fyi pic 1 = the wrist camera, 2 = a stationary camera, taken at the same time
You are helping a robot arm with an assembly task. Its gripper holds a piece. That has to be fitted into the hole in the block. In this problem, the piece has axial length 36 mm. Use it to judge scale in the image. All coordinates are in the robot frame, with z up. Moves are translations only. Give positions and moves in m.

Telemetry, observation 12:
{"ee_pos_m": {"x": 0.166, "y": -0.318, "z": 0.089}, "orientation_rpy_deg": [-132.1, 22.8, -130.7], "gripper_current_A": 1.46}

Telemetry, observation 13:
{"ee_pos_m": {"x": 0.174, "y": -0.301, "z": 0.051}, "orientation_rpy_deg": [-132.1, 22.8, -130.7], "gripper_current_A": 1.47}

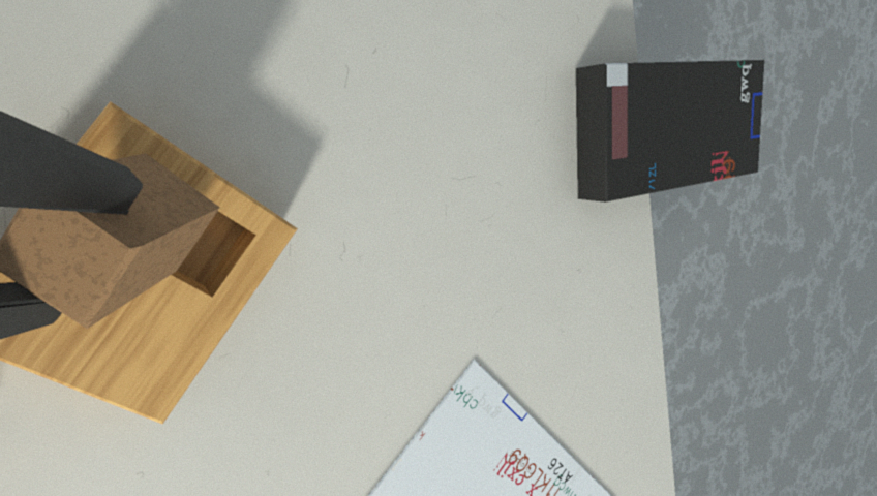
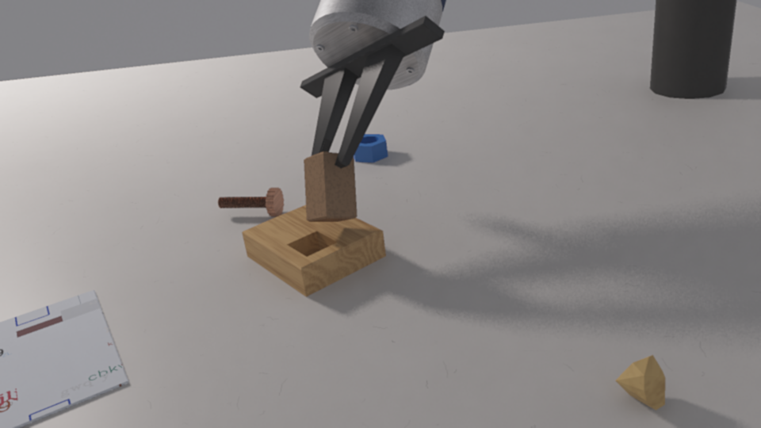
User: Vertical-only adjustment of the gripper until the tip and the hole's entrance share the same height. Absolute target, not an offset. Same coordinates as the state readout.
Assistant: {"x": 0.174, "y": -0.301, "z": 0.041}
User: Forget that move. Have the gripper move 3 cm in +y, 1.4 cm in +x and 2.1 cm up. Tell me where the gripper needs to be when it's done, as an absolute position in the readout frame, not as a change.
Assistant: {"x": 0.188, "y": -0.271, "z": 0.072}
